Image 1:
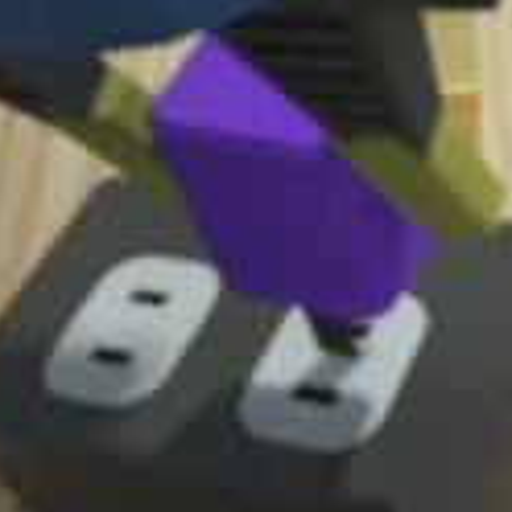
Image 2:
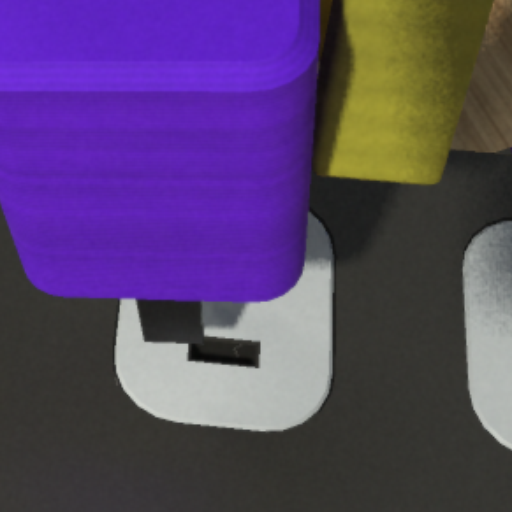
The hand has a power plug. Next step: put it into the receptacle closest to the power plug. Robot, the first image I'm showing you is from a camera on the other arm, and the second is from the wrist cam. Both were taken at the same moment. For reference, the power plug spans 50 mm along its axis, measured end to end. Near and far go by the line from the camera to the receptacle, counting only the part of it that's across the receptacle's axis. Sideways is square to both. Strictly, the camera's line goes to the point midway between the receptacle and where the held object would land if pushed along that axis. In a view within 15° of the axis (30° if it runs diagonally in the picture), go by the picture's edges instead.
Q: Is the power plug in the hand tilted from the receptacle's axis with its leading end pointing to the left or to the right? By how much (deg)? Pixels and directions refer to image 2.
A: right, 8°
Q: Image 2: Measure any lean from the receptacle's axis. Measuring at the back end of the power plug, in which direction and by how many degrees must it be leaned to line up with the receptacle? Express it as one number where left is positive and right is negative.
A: -8°
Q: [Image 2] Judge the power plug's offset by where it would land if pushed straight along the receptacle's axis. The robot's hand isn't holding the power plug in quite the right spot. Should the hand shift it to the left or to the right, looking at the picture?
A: It should shift it to the right.
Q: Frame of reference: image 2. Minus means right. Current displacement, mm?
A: 6 mm
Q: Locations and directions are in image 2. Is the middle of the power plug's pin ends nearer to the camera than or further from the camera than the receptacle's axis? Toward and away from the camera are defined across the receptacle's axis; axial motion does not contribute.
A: nearer
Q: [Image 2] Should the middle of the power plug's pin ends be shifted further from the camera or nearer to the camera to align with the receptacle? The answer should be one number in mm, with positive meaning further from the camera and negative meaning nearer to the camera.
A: 4
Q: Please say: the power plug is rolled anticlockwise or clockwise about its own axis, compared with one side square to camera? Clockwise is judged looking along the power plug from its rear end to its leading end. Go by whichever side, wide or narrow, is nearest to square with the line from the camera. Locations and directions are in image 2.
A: clockwise
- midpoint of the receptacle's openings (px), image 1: [332, 361]
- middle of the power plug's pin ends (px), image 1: [356, 320]
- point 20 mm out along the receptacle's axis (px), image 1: [286, 280]
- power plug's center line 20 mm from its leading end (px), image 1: [327, 235]
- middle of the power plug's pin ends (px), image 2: [178, 286]
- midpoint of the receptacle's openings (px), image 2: [227, 301]
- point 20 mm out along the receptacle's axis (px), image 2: [248, 211]
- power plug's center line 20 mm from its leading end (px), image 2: [165, 183]
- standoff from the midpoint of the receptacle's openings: 8 mm
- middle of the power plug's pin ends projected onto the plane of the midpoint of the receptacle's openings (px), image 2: [173, 319]
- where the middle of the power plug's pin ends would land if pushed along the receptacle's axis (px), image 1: [373, 352]
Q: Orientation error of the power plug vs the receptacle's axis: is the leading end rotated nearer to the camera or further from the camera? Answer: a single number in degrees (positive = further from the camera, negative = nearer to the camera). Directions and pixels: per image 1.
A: 6
